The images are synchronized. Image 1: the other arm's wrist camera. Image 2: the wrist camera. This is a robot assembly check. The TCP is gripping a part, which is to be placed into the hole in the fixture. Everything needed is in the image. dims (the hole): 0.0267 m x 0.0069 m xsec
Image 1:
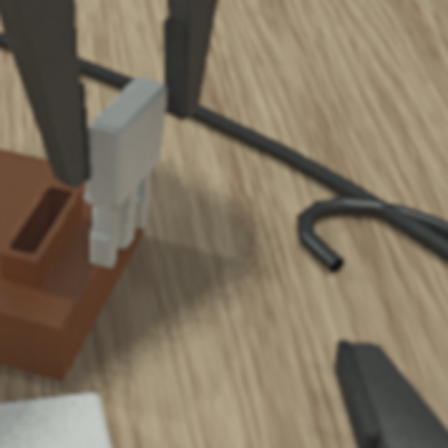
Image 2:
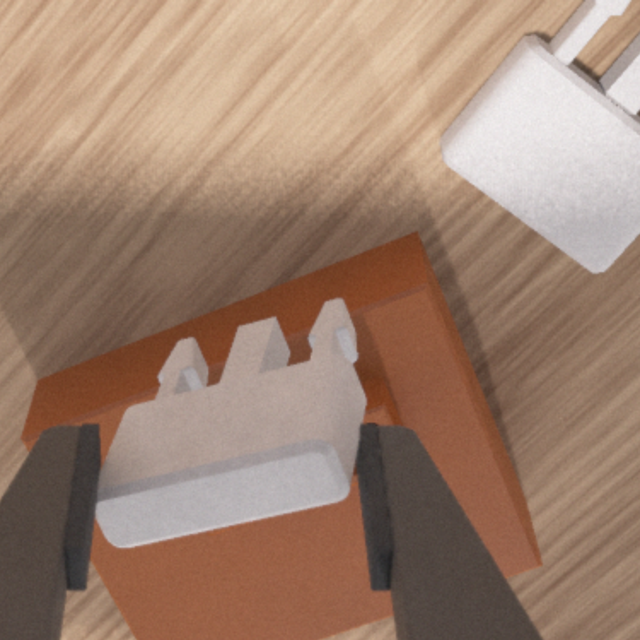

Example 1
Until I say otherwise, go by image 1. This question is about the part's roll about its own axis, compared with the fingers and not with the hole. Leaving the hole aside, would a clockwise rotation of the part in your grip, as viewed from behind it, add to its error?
No
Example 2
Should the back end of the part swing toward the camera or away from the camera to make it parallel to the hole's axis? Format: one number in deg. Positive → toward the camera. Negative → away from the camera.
9
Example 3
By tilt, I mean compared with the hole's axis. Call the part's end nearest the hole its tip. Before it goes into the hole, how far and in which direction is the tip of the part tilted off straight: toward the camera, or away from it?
9° toward the camera
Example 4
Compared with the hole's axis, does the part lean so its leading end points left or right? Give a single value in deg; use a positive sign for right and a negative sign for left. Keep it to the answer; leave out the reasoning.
-3
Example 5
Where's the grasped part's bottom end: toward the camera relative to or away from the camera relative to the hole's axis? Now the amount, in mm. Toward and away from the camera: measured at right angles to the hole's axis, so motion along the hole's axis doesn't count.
toward, 12 mm
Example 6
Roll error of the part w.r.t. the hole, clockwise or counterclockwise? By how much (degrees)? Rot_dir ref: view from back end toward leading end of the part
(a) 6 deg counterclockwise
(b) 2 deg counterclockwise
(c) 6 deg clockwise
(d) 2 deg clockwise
d
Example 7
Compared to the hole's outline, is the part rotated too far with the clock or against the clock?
with
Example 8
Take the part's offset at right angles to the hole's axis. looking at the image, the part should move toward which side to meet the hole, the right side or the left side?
the left side
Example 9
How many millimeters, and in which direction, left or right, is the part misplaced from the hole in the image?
18 mm, right
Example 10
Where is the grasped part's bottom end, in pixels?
(118, 242)
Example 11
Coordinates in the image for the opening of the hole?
(42, 219)
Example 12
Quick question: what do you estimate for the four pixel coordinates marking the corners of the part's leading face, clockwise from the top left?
(125, 218), (146, 223), (111, 267), (89, 261)
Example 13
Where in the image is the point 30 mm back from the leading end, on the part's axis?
(128, 124)
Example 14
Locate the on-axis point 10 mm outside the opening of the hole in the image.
(41, 186)
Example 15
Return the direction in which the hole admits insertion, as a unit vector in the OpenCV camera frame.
[-0.01, 0.70, 0.71]
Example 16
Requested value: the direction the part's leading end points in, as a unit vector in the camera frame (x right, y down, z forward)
[-0.06, 0.80, 0.59]
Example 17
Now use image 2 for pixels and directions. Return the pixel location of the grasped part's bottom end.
(265, 337)
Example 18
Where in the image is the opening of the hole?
(294, 473)
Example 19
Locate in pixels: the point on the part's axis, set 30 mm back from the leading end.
(223, 471)
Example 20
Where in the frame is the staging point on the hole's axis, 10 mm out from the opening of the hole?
(295, 513)
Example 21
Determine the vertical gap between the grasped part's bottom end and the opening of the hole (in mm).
3 mm
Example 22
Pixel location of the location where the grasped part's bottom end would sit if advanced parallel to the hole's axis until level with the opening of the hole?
(265, 327)
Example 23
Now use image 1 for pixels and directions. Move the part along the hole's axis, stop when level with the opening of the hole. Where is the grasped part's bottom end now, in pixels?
(118, 251)
